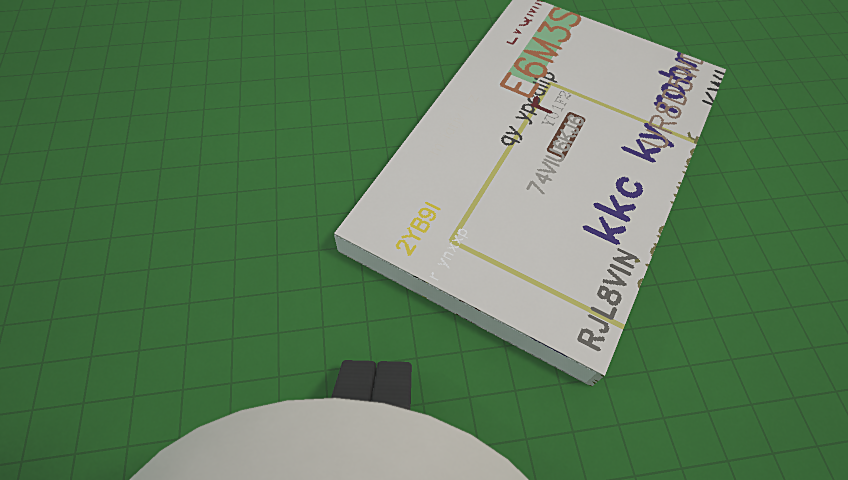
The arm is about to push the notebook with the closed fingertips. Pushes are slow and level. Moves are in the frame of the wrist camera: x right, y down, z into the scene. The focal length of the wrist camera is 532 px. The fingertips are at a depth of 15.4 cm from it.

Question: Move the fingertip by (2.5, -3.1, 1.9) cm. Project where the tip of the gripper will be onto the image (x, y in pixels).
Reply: (459, 264)

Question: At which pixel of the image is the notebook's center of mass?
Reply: (548, 153)

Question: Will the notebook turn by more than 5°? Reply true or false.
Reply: false

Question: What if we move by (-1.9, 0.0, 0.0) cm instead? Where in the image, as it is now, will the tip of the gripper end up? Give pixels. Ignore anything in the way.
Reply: (311, 374)

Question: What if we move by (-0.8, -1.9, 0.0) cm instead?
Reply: (349, 308)
